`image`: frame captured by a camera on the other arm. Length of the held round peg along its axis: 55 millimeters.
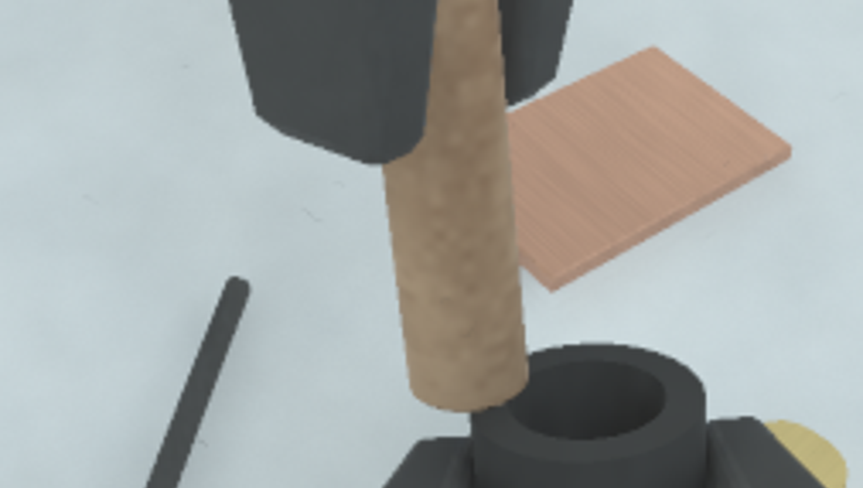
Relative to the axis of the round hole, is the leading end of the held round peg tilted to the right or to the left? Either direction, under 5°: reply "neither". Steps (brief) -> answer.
Leading end at (469, 384)
30 mm back along its center line: (437, 71)
If it were straight, that would be at (442, 68)
The difference has a component of 5.4 px to the left
At about 11.98 px/mm, that's 5.4 / 11.98 = 0.5 mm
Its back end leans asin(0.5 / 30) = 1° that way, so its leading end points to the right
So: neither
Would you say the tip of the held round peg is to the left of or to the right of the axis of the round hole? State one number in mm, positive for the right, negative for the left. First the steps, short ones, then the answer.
Leading end at (469, 384), round hole at (587, 398)
Gap along the axis ≈ 0.3 mm
Pushed straight in, it lands at (469, 387)
Its miss has a component of 116.3 px to the left
Scale that way ≈ 11.05 px/mm
Offset = 116.3 / 11.05 = 10.5 mm
So: -10.5
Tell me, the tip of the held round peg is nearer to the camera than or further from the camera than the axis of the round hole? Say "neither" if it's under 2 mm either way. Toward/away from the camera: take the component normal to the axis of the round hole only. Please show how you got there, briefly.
Leading end at (469, 384), round hole at (587, 398)
Gap along the axis ≈ 0.3 mm
Pushed straight in, it lands at (469, 387)
Its miss has a component of 19.4 px further from the camera
Scale that way ≈ 5.43 px/mm
Offset = 19.4 / 5.43 = 3.6 mm
So: further
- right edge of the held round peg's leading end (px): (522, 380)
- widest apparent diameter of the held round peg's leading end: 106 px
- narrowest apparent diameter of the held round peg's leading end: 53 px
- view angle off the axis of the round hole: 60°
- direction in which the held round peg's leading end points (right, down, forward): [0.05, 0.92, 0.39]
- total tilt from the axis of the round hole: 2°
